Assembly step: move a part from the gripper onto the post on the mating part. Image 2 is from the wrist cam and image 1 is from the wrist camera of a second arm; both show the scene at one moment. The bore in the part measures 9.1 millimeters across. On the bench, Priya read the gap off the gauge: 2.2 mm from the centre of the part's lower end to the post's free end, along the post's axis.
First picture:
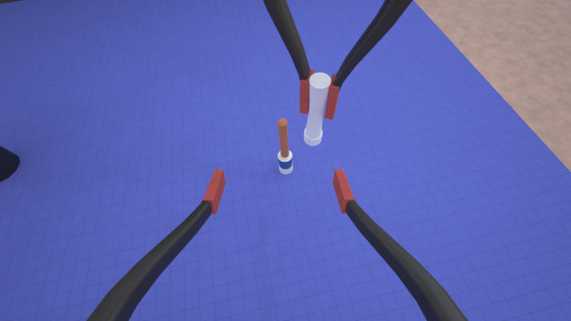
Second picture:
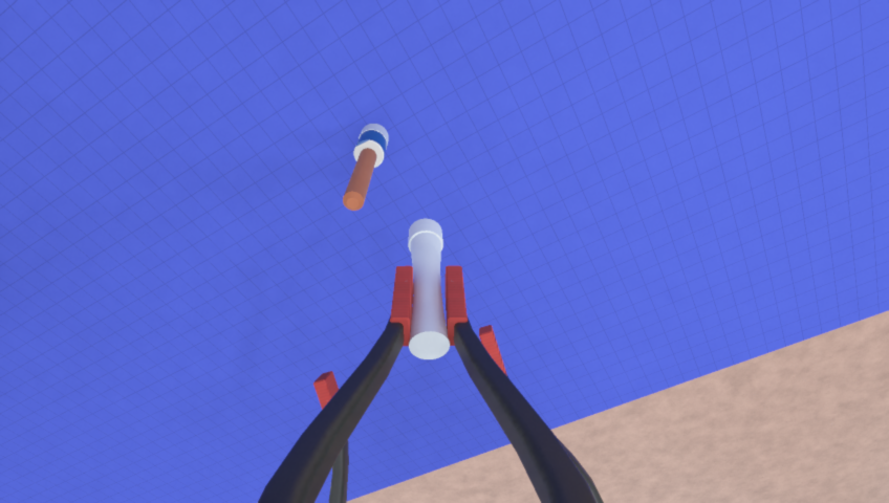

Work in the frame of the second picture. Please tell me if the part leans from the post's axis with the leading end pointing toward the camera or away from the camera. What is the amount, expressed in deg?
3° toward
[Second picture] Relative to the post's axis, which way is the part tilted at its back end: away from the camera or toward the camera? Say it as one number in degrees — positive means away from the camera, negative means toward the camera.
3
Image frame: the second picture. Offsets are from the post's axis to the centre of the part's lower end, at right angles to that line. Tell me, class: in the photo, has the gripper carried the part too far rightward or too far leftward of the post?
It has carried it too far rightward.
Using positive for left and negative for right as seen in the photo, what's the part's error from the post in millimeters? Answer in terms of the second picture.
-30.3 mm
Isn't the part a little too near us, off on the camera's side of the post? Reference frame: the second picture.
No
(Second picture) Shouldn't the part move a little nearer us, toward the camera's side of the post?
Yes
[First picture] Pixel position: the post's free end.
(282, 120)
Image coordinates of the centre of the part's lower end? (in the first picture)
(312, 138)
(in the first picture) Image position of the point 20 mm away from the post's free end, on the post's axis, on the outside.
(281, 103)
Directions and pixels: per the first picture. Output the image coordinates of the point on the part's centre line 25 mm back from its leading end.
(315, 119)
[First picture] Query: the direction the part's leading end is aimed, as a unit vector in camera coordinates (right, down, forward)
[0.03, 0.45, 0.89]
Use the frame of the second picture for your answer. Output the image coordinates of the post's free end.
(352, 203)
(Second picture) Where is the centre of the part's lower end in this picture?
(425, 232)
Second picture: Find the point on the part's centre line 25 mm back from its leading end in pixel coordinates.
(426, 270)
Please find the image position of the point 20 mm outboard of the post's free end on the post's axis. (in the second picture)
(344, 228)
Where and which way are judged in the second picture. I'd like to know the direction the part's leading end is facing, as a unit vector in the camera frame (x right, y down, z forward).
[-0.05, -0.58, 0.81]
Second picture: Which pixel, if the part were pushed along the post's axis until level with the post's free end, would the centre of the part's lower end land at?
(425, 229)
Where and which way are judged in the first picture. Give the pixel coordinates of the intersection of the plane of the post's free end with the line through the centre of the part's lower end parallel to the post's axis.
(312, 140)
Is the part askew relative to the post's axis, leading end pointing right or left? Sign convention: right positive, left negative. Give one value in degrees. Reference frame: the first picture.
-1
